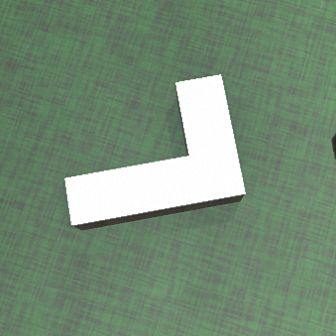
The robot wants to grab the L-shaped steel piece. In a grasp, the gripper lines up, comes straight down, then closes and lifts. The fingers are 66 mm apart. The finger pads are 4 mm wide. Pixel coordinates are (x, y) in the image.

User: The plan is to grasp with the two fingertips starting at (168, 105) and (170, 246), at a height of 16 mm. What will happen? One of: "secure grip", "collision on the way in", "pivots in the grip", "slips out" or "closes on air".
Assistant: secure grip
